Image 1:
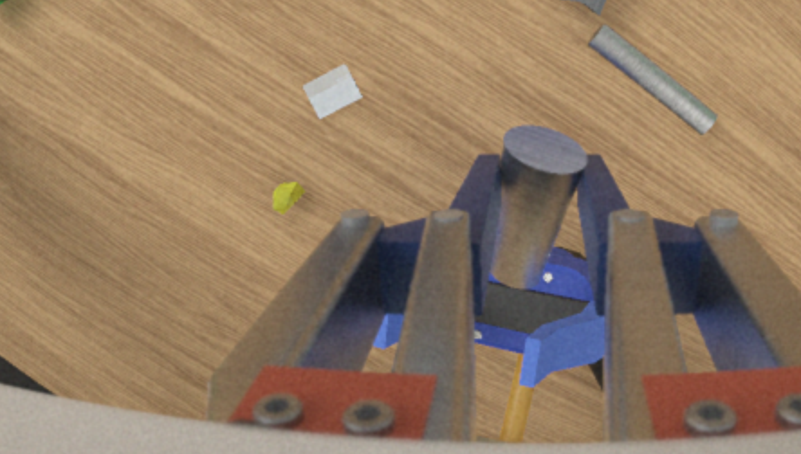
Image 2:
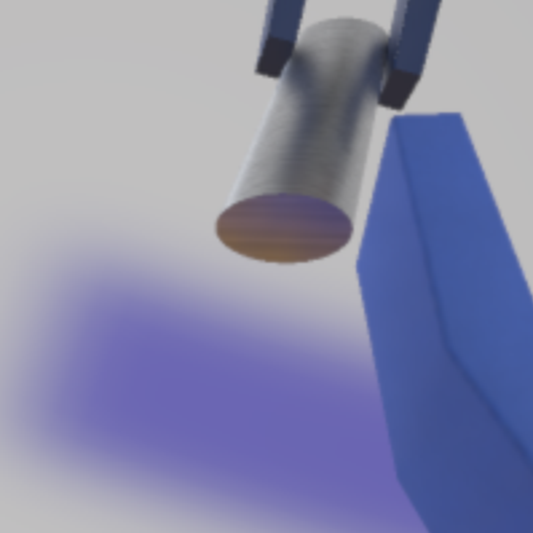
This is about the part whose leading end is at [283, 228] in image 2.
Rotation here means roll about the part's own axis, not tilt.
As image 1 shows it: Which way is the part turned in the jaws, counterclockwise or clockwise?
clockwise
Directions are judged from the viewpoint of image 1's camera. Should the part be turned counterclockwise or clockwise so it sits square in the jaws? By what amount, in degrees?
18 degrees counterclockwise
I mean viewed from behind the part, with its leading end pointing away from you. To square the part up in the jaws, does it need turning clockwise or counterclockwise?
counterclockwise
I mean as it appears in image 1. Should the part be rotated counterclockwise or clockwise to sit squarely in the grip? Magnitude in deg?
18 degrees counterclockwise
